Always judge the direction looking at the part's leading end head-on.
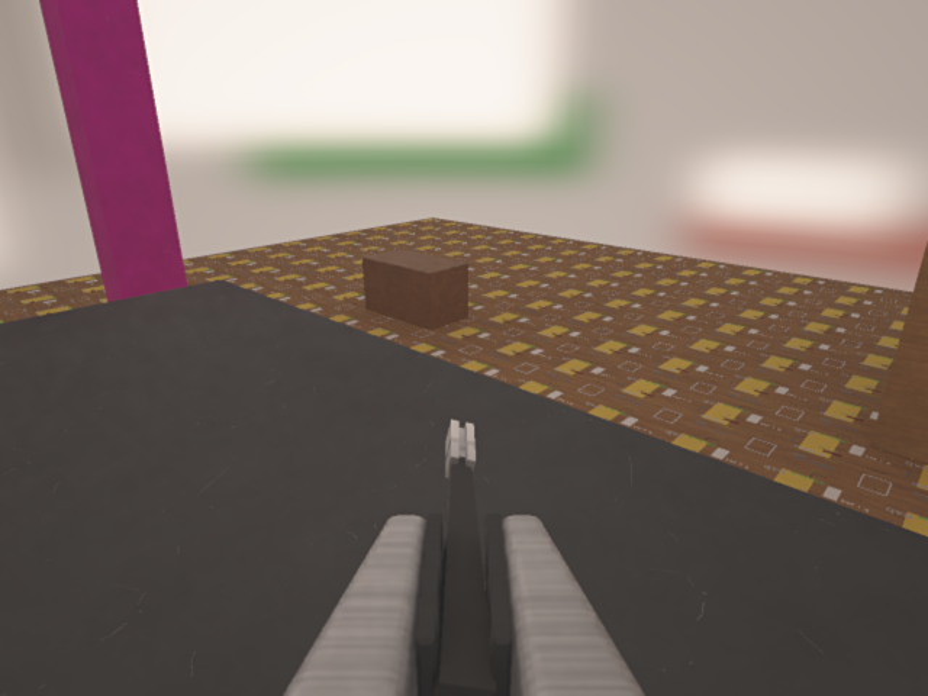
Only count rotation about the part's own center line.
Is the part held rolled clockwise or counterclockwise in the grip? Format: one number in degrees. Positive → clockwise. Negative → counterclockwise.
-13.2
